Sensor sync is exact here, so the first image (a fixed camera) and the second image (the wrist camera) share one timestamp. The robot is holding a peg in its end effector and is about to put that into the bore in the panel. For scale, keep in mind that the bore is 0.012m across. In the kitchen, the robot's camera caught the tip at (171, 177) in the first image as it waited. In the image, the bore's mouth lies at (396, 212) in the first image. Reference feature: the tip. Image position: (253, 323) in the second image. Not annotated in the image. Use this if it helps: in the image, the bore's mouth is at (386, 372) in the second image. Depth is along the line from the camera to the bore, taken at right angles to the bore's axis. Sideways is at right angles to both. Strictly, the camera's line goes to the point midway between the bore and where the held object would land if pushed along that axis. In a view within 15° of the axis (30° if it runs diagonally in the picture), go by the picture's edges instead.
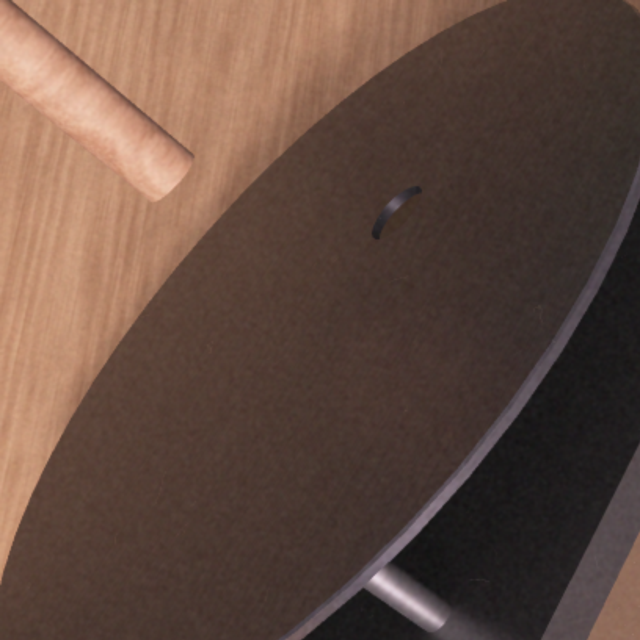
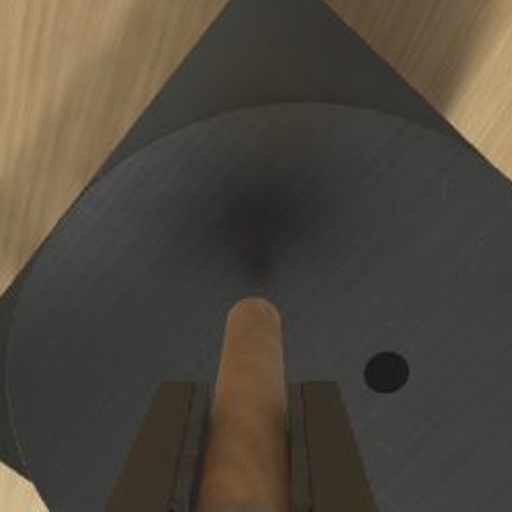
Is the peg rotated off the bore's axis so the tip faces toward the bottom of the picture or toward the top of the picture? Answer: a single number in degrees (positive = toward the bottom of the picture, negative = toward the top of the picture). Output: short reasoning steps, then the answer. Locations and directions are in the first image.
Tip at (171, 177)
30 mm back along its center line: (34, 64)
If it were straight, that would be at (34, 64)
The difference has a component of 0.6 px toward the top of the picture
At about 5.81 px/mm, that's 0.6 / 5.81 = 0.1 mm
Its rear end leans asin(0.1 / 30) = 0° that way
=> 0
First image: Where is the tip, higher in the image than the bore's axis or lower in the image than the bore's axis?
Lower
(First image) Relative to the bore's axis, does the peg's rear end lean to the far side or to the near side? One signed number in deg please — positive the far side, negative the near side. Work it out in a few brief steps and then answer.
Tip at (171, 177)
30 mm back along its center line: (34, 64)
If it were straight, that would be at (34, 64)
The difference has a component of 0.3 px to the near side
At about 0.87 px/mm, that's 0.3 / 0.87 = 0.3 mm
Its rear end leans asin(0.3 / 30) = 1° that way, so its tip points to the far side
=> -1
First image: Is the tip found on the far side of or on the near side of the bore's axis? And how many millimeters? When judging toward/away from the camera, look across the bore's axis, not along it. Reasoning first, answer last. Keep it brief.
The first image: tip at (171, 177), bore at (396, 212)
The second image: tip at (253, 323), bore at (386, 372)
Let g be the gap along the axis, d the offset away from the first image's camera, and s the offset downward in the first image
s ≈ 21.4 mm
In the first image it looks 34.1 mm out along the axis: 0.94 g + 0.35 d - 0.02 s = 34.1
In the second image it looks -20.3 mm out along the axis: 0.43 g - 0.9 d + 0.03 s = -20.3
Solving: g = 23.8 mm, d = 34.7 mm
=> 34.7 mm to the far side
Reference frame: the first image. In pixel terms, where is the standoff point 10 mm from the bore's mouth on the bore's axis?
(354, 175)
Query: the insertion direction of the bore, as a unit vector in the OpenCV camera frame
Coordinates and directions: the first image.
[0.61, 0.58, 0.54]
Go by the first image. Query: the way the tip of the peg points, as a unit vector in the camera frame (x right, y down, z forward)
[0.61, 0.58, 0.54]
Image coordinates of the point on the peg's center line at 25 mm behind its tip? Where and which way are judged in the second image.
(251, 369)
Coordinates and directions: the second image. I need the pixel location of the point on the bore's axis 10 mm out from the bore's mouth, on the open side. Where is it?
(393, 388)
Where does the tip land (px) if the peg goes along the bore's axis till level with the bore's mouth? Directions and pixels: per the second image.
(256, 291)
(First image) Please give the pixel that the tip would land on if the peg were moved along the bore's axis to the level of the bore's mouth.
(269, 258)
